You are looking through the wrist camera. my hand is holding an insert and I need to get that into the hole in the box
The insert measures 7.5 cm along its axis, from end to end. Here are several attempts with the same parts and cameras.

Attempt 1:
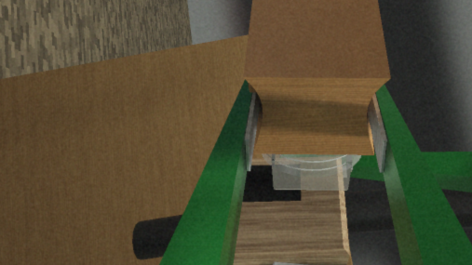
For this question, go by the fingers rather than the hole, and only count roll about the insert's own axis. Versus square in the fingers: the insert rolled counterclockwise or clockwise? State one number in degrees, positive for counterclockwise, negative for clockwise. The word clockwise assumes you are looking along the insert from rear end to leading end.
0

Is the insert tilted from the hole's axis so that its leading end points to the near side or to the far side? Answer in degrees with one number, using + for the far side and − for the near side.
-8

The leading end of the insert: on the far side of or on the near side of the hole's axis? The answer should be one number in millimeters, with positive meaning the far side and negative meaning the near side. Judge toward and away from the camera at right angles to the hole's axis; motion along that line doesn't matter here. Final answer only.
-1

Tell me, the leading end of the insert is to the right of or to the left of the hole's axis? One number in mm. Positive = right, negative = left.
17

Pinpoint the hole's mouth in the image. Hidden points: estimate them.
(266,182)

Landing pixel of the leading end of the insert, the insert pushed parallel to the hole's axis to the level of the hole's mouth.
(310,183)

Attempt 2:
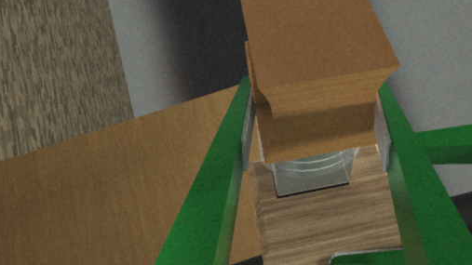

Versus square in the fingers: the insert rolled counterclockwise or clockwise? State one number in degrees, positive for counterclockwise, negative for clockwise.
13

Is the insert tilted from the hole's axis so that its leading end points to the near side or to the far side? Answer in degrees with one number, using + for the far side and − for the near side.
0

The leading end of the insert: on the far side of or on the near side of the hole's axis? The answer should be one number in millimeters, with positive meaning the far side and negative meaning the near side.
0

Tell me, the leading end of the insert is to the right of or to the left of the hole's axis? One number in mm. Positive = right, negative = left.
0

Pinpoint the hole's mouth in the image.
(309,173)

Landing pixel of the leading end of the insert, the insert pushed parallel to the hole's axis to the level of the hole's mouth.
(309,173)

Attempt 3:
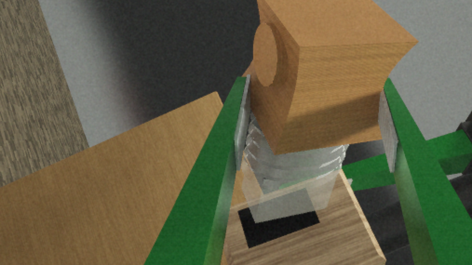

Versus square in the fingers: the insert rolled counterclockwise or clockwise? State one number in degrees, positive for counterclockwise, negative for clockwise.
24

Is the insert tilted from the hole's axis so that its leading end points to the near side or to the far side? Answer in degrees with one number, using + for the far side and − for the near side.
-15

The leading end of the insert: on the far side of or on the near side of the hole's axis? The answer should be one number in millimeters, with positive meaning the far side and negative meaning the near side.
0

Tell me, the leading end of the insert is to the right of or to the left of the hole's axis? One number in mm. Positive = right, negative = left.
2

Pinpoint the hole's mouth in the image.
(278,216)

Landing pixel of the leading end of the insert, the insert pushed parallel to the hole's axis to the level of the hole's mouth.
(284,215)

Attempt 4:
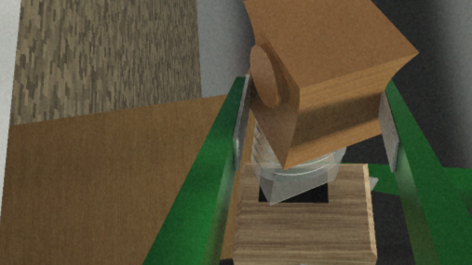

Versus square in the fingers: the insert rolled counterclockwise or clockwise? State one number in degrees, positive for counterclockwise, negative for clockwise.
28

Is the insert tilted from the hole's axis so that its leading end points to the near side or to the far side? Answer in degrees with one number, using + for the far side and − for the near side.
-2

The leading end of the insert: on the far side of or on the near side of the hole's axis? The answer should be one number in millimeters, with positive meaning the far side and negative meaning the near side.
-4

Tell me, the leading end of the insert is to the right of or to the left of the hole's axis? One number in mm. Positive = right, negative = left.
0

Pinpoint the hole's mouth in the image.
(293,185)

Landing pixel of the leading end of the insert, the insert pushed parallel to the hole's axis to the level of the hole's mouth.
(294,194)
